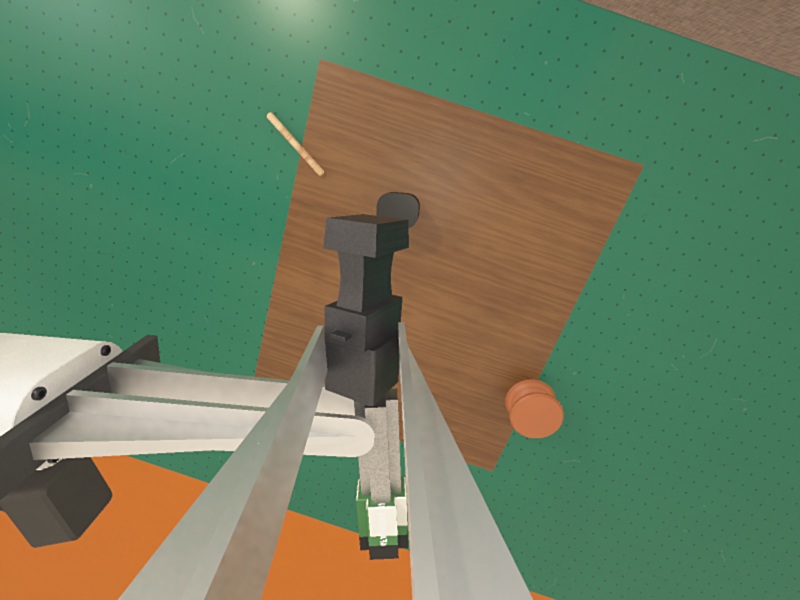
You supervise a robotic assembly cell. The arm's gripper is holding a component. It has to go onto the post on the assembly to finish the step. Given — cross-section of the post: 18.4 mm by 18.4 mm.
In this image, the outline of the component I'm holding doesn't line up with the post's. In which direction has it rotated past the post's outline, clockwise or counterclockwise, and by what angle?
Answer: Clockwise, 28.9°.

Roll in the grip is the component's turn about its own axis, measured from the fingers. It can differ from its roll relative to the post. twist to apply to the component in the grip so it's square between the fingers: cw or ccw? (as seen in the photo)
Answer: ccw

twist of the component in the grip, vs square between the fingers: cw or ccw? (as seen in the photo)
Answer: cw

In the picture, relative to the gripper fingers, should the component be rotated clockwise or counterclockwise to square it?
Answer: It should be rotated counterclockwise.

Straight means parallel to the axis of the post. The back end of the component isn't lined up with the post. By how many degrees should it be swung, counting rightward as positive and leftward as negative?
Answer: -5.6°

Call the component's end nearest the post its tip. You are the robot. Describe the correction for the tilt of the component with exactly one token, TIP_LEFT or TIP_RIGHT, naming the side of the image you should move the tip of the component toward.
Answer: TIP_RIGHT

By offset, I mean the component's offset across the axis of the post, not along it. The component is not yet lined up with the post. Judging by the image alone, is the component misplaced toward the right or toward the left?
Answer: Toward the left

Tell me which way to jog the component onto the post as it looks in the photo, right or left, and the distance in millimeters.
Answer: Right, 5.5 millimeters

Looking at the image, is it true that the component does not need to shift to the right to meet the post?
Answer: No
